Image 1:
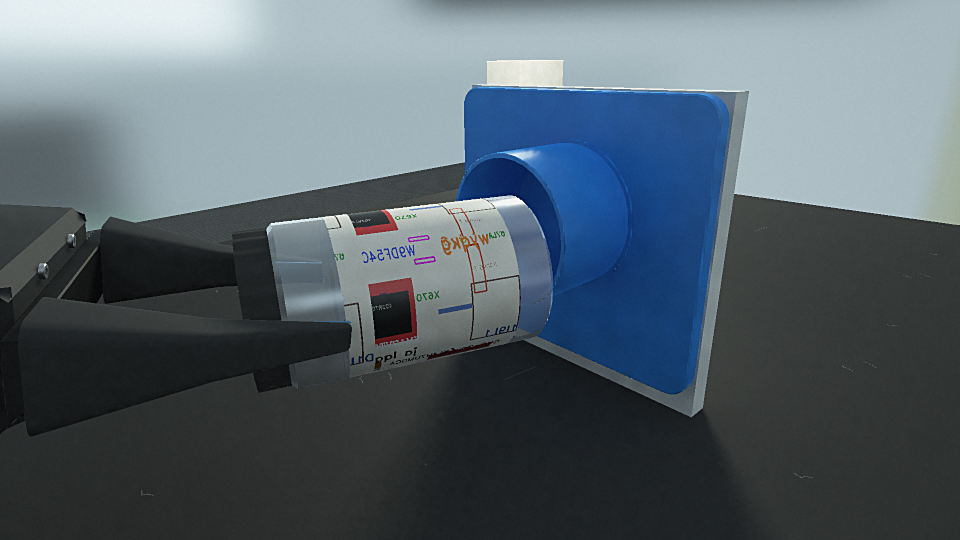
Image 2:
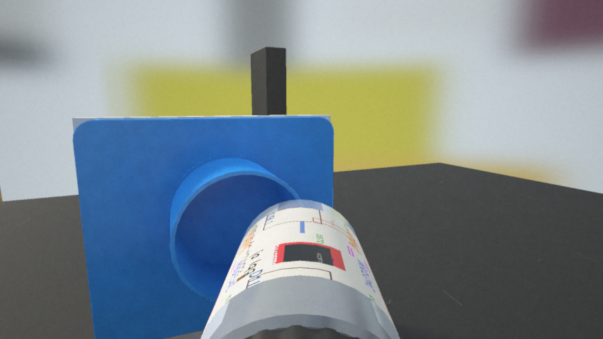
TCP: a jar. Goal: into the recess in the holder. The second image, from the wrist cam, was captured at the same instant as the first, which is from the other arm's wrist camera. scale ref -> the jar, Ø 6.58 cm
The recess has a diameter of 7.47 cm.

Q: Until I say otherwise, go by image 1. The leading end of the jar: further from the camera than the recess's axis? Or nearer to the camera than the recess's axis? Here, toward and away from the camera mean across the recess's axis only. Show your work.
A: Image 1: leading end at (520, 266), recess at (504, 231)
Image 2: leading end at (300, 256), recess at (244, 239)
Let g be the gap along the axis, d the offset away from image 1's camera, and s the offset downward in image 1
s ≈ 18.3 mm
In image 1 it looks -2.8 mm out along the axis: 0.74 g + 0.67 d - 0.03 s = -2.8
In image 2 it looks 21.9 mm across the axis (right is positive): -1.0 d = 21.9
Solving: g = 16.8 mm, d = -21.9 mm
=> nearer

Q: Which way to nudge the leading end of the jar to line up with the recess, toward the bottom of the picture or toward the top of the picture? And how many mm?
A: 18.3 mm up

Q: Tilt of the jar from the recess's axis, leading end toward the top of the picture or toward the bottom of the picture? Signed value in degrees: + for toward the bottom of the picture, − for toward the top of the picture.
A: 8

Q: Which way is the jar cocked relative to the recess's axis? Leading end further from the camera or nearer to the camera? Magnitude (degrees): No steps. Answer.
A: 19° nearer
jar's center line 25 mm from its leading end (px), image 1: (469, 275)
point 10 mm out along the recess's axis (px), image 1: (489, 236)
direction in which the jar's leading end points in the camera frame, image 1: [0.93, -0.15, 0.35]
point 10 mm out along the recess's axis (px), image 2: (248, 245)
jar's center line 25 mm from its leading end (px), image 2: (300, 278)
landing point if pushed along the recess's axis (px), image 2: (290, 244)
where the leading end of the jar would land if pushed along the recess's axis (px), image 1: (544, 258)
